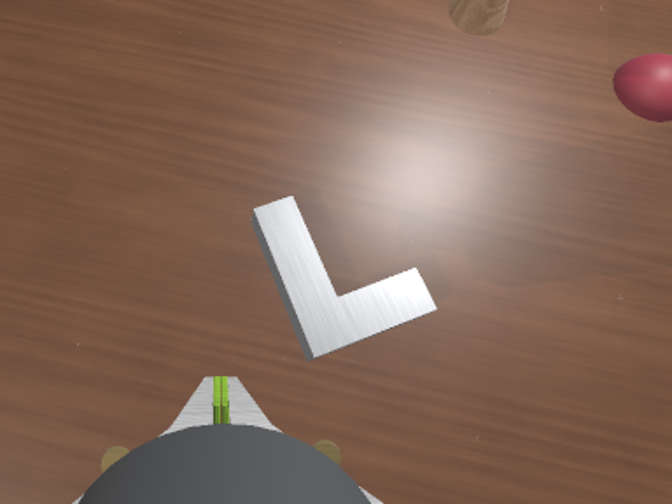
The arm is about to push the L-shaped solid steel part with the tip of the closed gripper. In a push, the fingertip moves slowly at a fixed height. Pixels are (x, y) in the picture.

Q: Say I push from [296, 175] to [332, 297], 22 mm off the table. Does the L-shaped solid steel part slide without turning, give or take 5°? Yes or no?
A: No
